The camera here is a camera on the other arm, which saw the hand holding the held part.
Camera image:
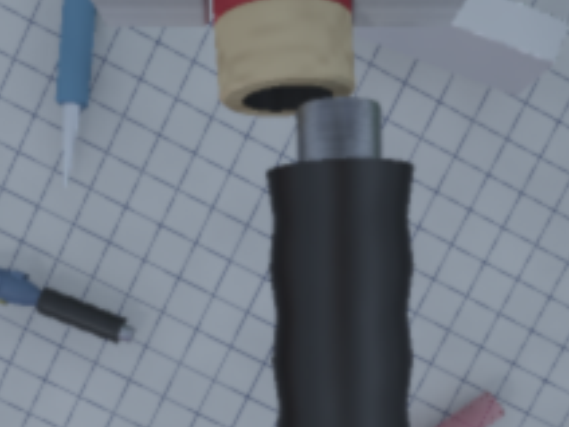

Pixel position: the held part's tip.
(338, 107)
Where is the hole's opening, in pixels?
(287, 99)
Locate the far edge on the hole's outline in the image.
(289, 111)
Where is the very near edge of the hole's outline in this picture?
(284, 84)
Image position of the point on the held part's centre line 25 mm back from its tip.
(342, 399)
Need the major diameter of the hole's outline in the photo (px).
92 px
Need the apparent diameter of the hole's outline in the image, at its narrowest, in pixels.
27 px
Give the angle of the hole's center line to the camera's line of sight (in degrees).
74°
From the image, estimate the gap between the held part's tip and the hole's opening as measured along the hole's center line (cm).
0.21 cm
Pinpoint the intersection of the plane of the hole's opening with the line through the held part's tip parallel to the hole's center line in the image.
(337, 81)
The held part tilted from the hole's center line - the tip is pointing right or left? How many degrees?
Right, 2°
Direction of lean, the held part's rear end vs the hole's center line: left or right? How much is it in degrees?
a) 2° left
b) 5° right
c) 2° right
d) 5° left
a
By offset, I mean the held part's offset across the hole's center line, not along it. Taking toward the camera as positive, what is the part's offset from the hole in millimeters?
3.8 mm
